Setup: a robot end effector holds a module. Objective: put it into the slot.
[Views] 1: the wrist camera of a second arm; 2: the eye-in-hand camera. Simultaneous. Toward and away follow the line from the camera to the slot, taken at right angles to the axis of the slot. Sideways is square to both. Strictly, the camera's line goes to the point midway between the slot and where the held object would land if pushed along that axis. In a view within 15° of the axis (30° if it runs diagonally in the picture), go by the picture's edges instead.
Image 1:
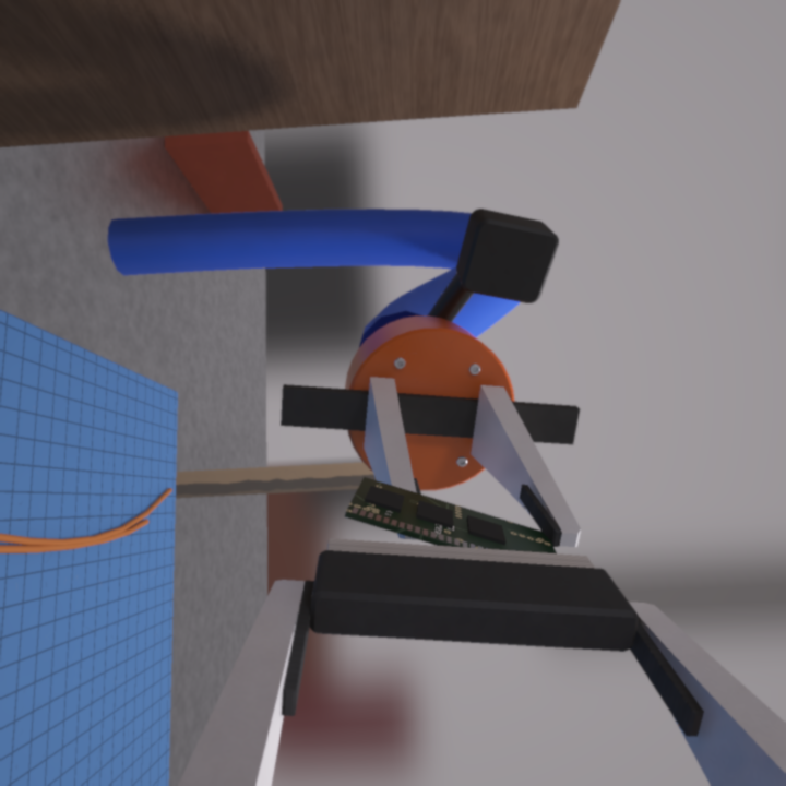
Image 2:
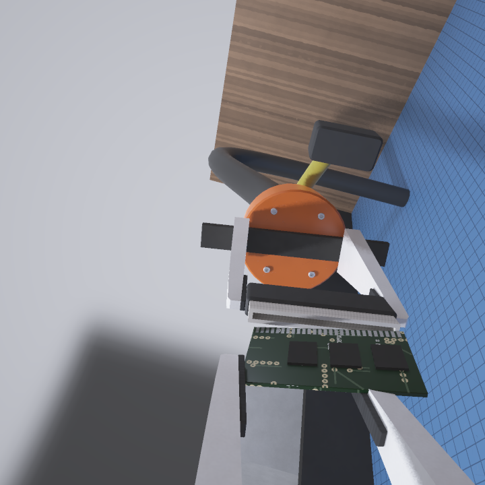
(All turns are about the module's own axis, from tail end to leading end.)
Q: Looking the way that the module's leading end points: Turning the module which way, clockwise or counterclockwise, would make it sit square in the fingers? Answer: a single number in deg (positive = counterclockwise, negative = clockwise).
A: -11
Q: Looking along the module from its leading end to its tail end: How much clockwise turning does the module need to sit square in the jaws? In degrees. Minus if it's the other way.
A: -11
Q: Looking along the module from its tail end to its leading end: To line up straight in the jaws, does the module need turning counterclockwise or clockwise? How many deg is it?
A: Clockwise, 11°
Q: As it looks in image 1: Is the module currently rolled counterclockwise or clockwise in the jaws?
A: Clockwise
